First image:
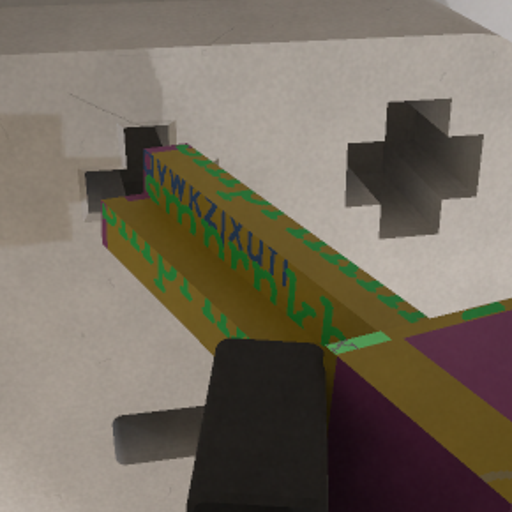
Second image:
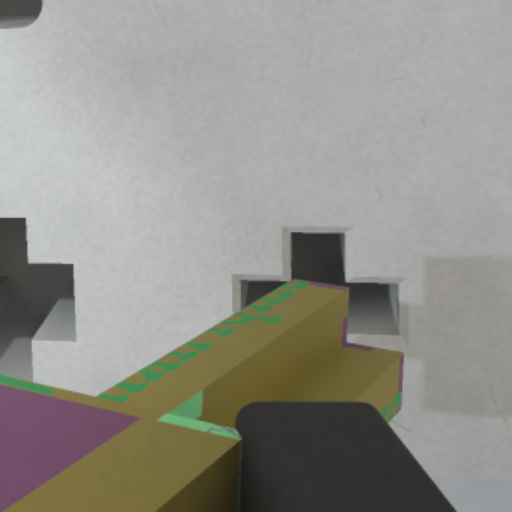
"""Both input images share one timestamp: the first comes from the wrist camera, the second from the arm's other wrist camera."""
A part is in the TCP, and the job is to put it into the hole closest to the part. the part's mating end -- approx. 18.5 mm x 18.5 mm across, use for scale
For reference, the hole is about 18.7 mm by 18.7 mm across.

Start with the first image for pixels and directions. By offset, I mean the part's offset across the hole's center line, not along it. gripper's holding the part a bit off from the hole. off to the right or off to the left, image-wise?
to the right

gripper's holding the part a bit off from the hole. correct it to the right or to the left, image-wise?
to the left

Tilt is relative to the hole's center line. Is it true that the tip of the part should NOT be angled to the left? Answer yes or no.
yes

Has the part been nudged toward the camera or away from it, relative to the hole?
Toward it

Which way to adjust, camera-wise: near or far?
Far.

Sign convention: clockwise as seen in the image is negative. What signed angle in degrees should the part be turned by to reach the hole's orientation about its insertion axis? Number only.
3.1

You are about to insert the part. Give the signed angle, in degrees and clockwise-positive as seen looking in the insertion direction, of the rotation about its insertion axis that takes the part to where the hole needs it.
-3.1°

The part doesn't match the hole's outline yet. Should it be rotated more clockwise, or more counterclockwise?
It should be rotated more counterclockwise.

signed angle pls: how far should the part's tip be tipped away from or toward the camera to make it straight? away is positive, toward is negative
+7.9°
